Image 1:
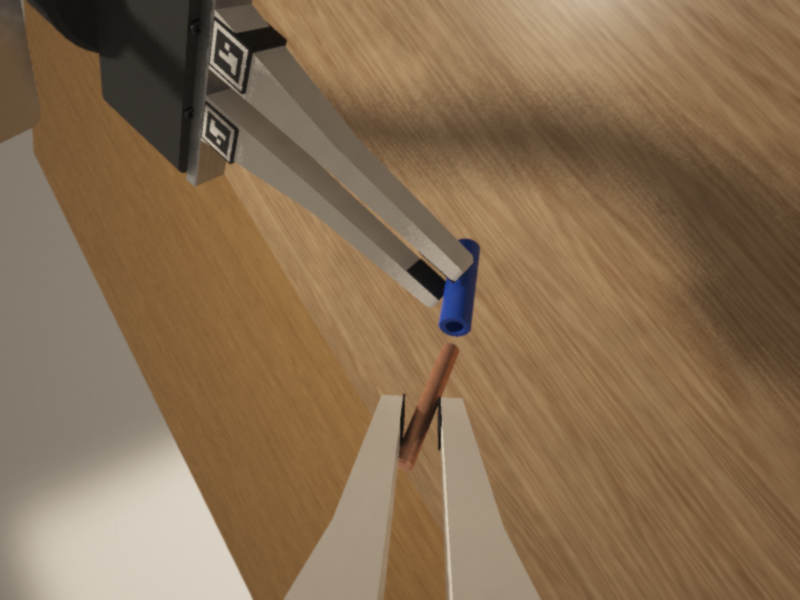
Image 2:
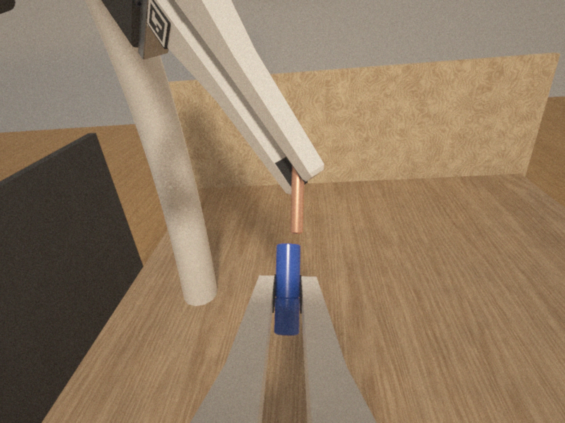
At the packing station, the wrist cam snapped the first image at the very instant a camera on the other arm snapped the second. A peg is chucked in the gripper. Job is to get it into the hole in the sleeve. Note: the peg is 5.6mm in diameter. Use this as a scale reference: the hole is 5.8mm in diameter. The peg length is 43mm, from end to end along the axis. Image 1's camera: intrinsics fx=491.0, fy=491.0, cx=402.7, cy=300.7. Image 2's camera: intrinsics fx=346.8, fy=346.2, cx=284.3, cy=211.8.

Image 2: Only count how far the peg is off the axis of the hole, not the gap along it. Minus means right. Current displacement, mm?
-3.4 mm
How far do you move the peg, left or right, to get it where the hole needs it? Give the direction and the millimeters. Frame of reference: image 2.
3.4 mm left
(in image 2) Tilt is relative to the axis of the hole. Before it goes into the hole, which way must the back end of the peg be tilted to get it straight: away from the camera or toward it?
The back end must be tilted 12° away from the camera.
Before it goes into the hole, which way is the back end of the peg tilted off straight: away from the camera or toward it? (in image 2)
The back end is tilted 12° toward the camera.
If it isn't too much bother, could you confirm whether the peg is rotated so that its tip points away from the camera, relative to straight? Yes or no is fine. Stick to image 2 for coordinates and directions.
Yes
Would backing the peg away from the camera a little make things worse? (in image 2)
Yes
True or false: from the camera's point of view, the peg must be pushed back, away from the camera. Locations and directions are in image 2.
False
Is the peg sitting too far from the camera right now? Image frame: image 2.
Yes
